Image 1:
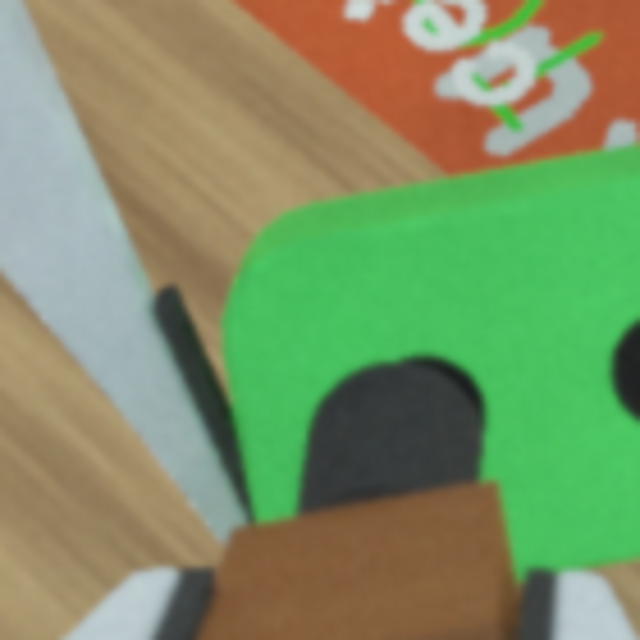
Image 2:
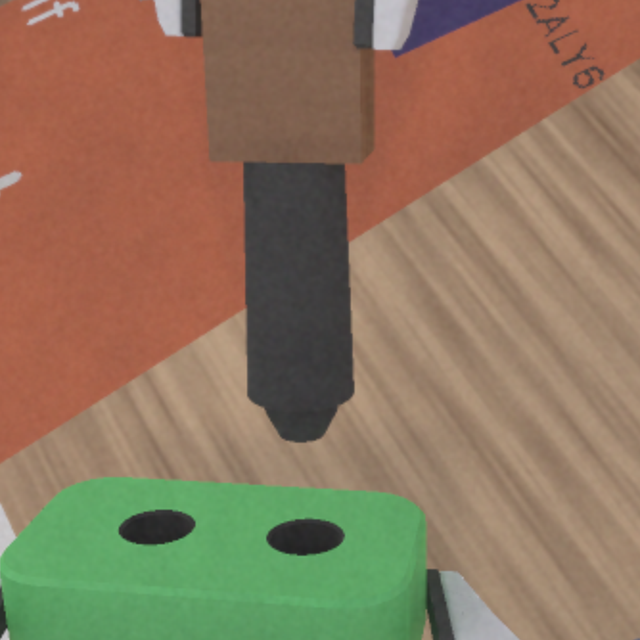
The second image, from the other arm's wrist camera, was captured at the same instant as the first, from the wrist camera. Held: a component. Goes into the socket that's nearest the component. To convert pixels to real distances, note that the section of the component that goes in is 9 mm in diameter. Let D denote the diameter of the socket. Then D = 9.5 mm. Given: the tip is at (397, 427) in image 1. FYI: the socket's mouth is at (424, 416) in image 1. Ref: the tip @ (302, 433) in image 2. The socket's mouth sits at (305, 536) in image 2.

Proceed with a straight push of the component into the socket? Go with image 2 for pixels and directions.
No. Move the component 4.1 mm away from the camera. Then guide it straight in.
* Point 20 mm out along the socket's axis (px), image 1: (419, 487)
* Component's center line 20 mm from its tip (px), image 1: (387, 506)
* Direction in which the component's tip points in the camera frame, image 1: [-0.05, -0.15, 0.99]
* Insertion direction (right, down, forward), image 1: [-0.06, -0.15, 0.99]
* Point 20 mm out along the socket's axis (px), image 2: (299, 395)
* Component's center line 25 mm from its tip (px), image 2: (296, 236)
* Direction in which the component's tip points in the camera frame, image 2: [0.02, 0.93, 0.36]
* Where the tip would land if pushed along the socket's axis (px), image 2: (306, 551)
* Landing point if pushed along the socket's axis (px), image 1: (402, 372)
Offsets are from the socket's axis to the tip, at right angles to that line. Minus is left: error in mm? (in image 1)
-1.7 mm
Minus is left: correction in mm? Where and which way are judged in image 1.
1.7 mm
